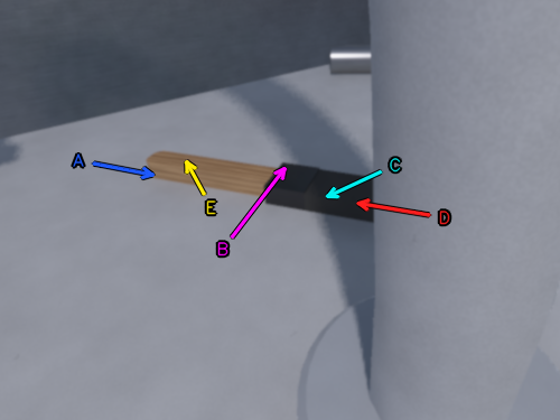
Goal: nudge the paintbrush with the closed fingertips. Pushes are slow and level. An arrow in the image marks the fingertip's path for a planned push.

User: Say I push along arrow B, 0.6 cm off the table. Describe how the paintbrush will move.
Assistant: It slides, and turns counterclockwise by about 20° (seen from above).
